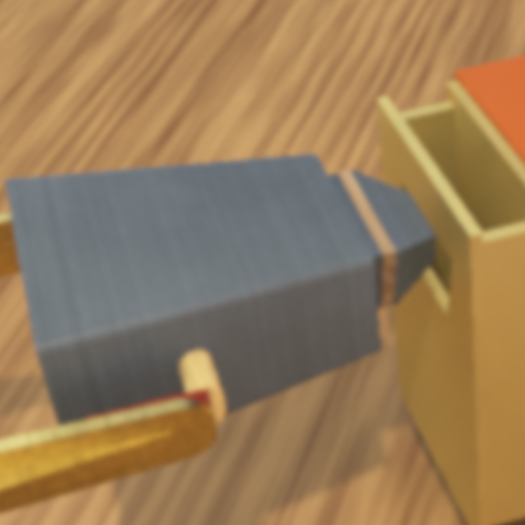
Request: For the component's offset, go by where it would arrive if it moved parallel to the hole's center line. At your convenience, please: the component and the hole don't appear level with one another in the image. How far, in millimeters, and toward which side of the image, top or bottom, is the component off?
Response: Toward the top, 4.5 mm
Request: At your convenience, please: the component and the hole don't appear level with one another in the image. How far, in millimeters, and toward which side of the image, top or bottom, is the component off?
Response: Toward the top, 4.5 mm
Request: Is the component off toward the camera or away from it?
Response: toward
